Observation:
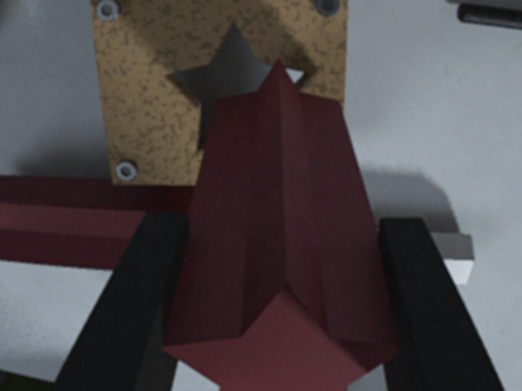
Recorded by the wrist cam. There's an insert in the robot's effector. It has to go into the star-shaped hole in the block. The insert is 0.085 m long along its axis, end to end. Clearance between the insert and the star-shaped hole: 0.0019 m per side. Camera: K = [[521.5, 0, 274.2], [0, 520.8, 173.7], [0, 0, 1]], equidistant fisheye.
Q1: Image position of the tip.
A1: (277, 117)
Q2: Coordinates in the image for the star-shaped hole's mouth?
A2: (236, 96)
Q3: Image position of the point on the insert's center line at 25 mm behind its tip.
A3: (278, 162)
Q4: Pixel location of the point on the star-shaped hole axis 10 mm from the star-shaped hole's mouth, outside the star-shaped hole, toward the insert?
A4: (232, 108)
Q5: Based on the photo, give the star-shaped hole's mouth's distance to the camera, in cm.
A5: 14.5 cm
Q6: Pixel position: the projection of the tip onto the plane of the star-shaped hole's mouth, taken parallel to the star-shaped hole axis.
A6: (278, 111)
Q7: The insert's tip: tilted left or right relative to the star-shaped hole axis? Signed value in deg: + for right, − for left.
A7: -2
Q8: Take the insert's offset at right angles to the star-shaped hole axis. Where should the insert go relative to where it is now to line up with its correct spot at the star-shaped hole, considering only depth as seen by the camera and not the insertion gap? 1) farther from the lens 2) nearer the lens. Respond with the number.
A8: 2
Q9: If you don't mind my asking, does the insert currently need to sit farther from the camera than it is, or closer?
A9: closer
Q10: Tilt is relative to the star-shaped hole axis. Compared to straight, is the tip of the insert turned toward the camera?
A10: Yes
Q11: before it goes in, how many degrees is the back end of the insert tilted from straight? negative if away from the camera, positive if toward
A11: -3°
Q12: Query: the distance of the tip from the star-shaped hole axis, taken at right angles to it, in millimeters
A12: 12
